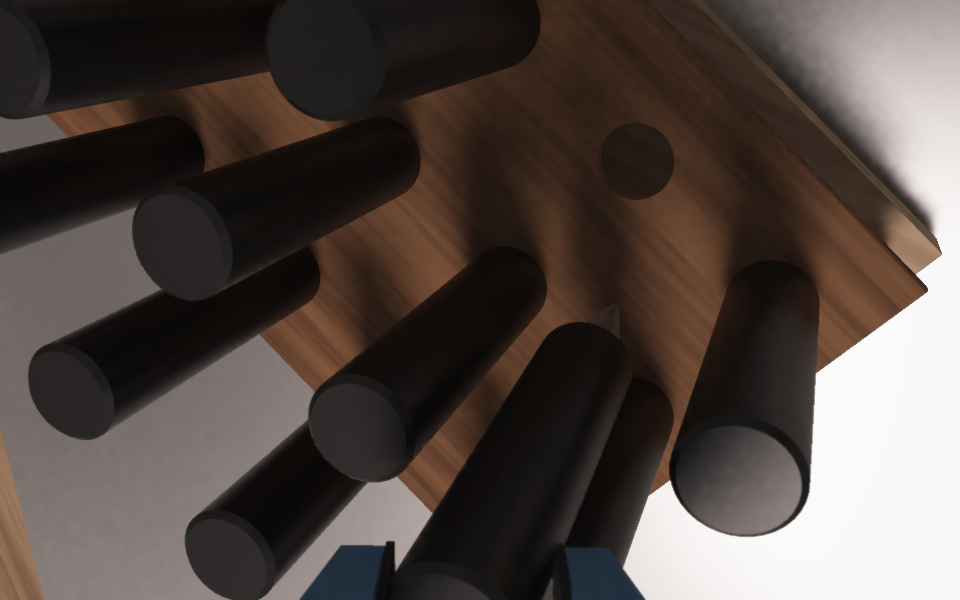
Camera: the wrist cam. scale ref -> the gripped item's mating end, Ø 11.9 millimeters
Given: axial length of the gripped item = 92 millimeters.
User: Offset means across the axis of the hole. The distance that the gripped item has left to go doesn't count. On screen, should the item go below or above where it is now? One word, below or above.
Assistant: above
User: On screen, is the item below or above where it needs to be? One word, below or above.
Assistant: below
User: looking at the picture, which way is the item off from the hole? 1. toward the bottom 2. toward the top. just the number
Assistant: 1
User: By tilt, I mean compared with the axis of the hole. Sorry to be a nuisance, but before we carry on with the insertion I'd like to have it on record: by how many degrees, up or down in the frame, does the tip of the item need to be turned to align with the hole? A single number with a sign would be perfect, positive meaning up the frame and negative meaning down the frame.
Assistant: -3°
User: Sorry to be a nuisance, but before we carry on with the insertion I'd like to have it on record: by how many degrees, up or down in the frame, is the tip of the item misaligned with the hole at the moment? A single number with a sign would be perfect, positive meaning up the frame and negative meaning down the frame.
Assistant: +3°
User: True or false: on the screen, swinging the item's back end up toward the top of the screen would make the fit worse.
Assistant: False
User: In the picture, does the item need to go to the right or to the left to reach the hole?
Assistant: It needs to go to the right.
